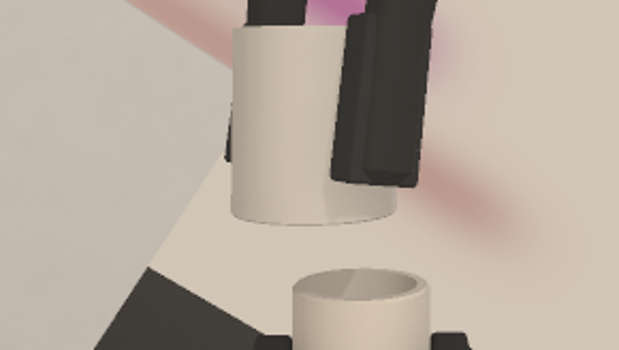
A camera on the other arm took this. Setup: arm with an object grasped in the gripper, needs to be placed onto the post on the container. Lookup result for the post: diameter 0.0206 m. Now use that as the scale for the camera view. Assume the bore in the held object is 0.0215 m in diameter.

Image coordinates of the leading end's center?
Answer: (314,211)
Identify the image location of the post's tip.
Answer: (361,283)
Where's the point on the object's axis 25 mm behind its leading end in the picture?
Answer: (314,40)
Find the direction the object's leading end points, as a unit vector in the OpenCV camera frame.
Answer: [0.01, 0.99, -0.12]
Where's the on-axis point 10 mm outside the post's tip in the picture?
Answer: (360,215)
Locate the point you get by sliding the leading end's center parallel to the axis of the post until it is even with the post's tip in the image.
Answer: (314,291)
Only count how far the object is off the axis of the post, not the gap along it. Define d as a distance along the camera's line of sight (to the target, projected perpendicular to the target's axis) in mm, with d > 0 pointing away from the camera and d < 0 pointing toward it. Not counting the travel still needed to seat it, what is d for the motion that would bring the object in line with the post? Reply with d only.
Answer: 4.0
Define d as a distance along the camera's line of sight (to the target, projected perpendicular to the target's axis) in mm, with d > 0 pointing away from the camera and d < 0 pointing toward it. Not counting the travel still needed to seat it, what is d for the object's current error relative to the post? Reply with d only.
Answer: -4.0
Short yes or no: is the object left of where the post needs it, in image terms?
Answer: Yes
